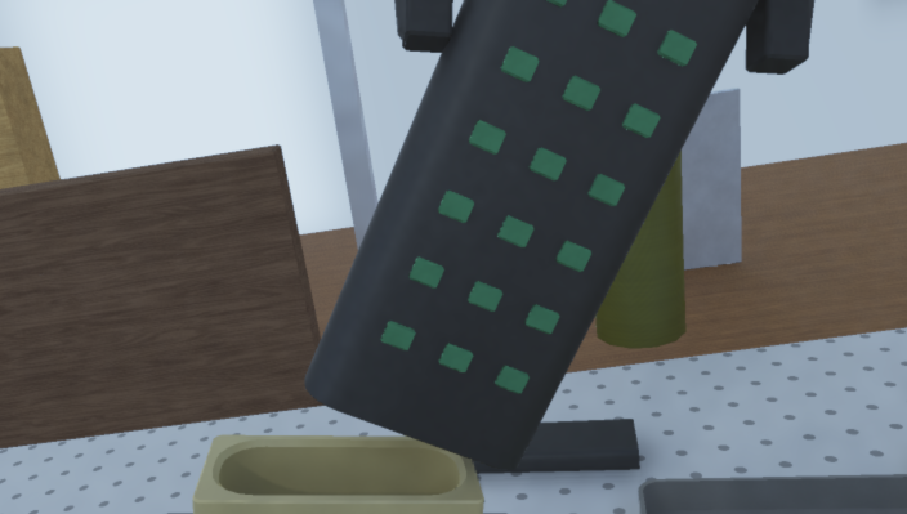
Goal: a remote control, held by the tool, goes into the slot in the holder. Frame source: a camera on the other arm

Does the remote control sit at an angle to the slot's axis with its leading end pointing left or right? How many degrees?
left, 21°
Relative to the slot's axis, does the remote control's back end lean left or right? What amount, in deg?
right, 21°
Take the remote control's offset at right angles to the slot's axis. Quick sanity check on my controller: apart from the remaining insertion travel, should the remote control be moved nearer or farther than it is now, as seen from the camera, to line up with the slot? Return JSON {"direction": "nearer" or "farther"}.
{"direction": "nearer"}
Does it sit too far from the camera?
Yes.
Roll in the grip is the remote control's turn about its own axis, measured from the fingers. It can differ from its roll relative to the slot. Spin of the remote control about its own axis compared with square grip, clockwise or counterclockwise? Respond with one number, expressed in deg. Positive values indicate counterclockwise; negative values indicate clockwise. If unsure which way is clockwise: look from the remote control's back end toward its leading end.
0
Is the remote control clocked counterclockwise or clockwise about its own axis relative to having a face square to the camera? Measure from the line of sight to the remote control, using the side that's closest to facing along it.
counterclockwise
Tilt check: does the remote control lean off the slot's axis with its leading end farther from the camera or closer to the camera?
closer
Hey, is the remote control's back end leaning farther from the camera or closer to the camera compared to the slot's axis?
farther
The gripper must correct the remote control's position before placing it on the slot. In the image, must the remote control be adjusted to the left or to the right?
To the left
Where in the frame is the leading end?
(412, 420)
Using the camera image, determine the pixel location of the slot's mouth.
(340, 465)
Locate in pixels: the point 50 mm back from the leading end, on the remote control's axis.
(527, 175)
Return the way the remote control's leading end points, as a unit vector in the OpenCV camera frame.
[-0.39, 0.89, 0.24]
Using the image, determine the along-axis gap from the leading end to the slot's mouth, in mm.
9.5 mm
